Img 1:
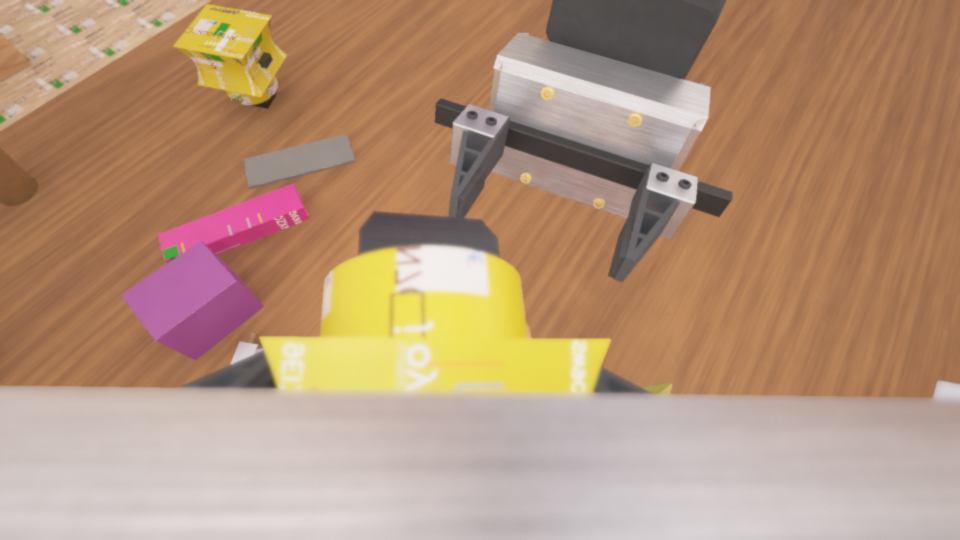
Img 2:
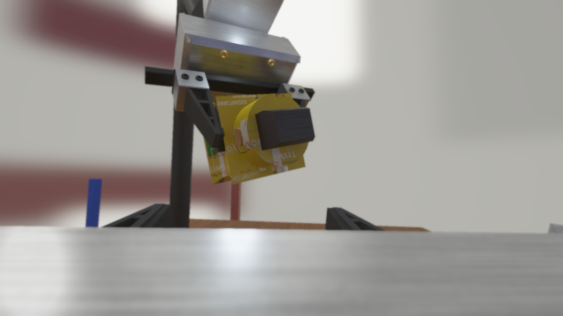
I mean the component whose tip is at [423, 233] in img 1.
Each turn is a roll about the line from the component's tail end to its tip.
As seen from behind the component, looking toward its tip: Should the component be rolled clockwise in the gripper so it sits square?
no

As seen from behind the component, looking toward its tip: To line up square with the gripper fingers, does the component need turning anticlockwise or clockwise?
anticlockwise

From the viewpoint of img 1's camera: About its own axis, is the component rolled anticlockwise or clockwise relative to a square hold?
clockwise

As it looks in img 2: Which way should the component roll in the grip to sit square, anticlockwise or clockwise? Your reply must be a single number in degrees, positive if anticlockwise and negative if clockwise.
-9
